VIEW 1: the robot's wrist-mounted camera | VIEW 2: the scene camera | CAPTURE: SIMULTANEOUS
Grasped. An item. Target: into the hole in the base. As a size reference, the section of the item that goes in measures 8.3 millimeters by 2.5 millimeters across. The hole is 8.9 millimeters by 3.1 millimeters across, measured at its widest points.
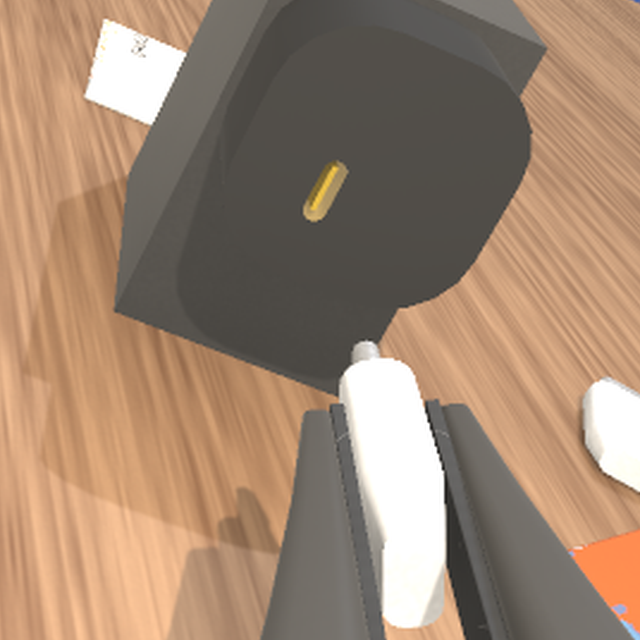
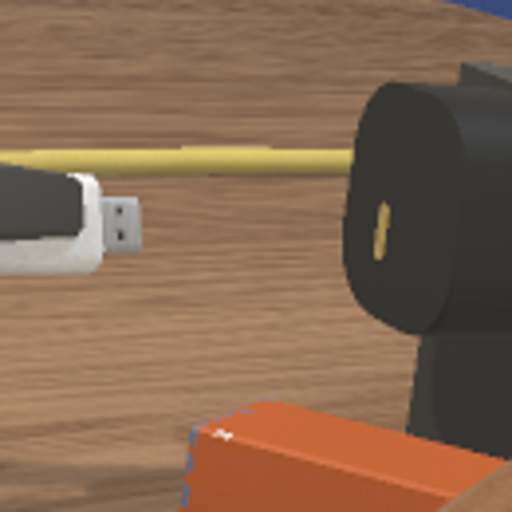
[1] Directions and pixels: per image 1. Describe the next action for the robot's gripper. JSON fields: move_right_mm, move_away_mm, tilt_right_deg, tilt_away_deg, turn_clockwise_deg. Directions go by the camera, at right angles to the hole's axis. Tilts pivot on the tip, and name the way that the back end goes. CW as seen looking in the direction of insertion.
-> {"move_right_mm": -0.1, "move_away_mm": 0.0, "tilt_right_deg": -1, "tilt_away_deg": -1, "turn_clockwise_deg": 26}

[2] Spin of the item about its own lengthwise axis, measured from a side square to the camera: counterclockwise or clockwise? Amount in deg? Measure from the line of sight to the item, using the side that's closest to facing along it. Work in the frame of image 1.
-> 12 degrees clockwise
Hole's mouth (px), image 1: (324, 191)
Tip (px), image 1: (364, 375)
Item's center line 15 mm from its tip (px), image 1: (389, 478)
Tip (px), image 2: (137, 225)
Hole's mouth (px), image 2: (381, 231)
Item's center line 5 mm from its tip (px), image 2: (105, 224)
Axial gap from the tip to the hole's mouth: 39.7 mm
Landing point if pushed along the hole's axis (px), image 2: (381, 231)
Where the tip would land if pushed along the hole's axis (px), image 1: (325, 191)
